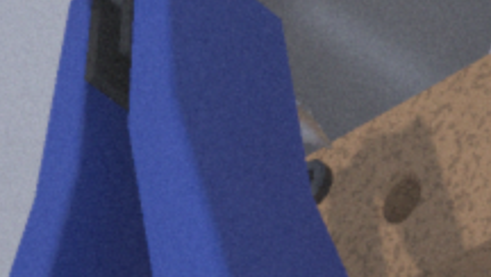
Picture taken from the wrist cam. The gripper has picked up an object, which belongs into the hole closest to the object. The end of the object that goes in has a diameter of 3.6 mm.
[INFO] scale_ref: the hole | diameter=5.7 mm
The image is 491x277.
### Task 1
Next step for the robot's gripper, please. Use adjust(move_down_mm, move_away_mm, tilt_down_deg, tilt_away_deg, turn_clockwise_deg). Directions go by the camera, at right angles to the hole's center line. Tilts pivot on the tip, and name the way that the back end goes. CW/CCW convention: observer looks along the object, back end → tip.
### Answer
adjust(0.0, -0.2, 0, 0, 0)
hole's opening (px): (398, 198)
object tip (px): (331, 147)
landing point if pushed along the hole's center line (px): (397, 197)
